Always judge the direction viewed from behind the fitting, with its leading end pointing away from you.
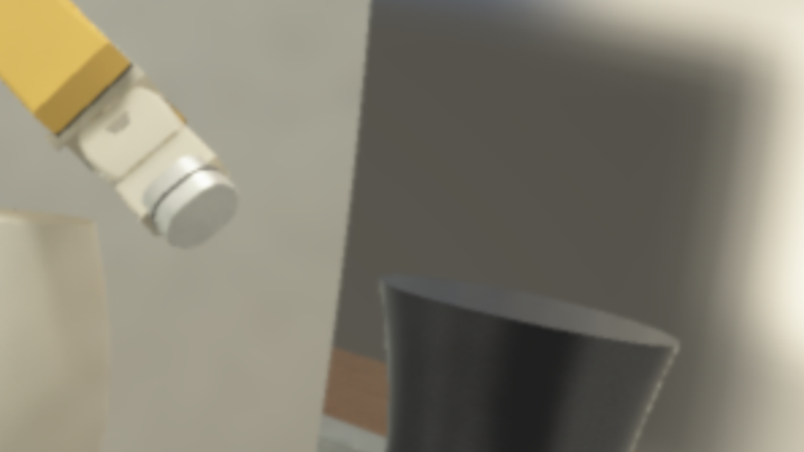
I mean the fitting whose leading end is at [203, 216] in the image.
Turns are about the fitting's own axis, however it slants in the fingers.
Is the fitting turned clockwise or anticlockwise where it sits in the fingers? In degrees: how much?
anticlockwise, 3°
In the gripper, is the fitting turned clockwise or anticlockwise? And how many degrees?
anticlockwise, 3°
